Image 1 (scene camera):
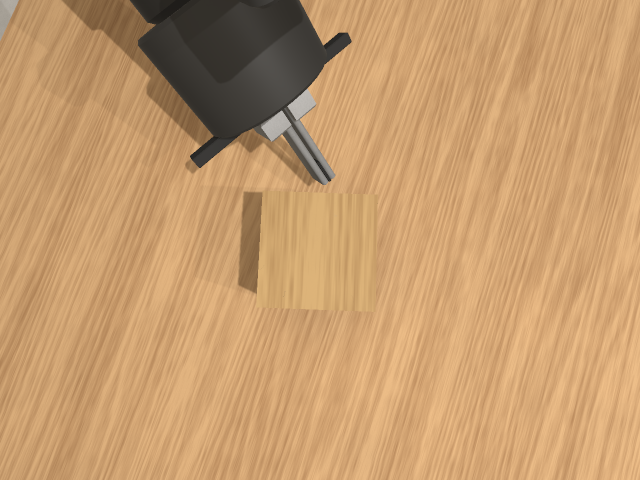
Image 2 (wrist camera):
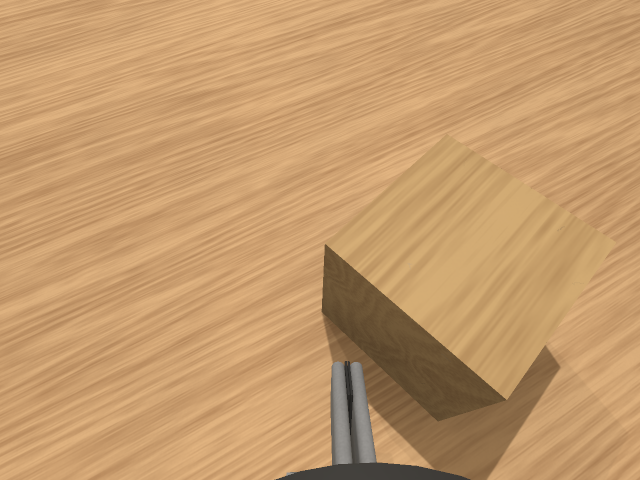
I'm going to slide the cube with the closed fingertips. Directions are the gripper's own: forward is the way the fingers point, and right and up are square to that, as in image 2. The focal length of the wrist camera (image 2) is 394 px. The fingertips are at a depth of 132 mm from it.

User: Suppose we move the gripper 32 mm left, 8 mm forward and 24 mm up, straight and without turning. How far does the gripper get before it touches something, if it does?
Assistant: All the way

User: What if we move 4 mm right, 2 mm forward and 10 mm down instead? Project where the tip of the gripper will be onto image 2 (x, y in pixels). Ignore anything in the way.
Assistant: (356, 402)

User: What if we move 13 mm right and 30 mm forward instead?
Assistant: (373, 335)

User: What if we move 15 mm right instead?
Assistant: (390, 385)

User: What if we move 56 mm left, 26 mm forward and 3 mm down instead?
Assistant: (201, 344)

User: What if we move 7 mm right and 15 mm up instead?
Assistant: (368, 346)

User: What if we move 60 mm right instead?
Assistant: (524, 388)

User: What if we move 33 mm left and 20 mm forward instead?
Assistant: (255, 348)

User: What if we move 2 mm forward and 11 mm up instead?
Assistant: (346, 353)
